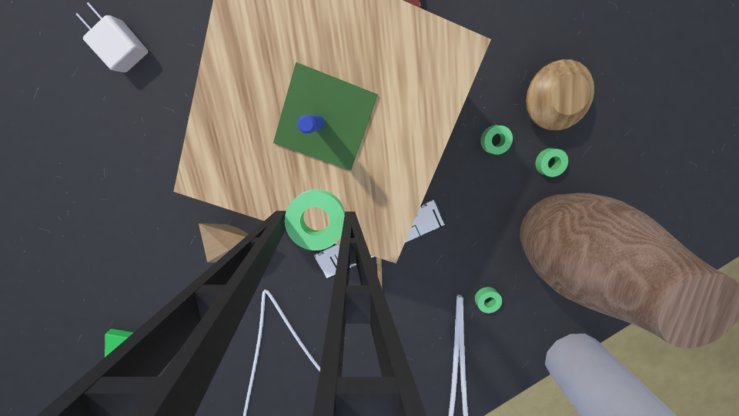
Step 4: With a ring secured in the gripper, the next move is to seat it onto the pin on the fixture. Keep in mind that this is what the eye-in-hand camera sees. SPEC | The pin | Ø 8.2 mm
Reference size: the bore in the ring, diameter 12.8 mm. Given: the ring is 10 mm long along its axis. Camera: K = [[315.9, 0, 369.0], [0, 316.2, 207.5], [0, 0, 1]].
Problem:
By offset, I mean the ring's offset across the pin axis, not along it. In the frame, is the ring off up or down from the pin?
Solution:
down

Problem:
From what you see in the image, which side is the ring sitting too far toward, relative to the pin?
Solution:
The right

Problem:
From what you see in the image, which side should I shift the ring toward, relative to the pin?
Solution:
The left

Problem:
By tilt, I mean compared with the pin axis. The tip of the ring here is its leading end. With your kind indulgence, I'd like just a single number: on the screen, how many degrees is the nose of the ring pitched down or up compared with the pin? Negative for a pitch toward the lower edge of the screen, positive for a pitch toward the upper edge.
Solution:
-6°
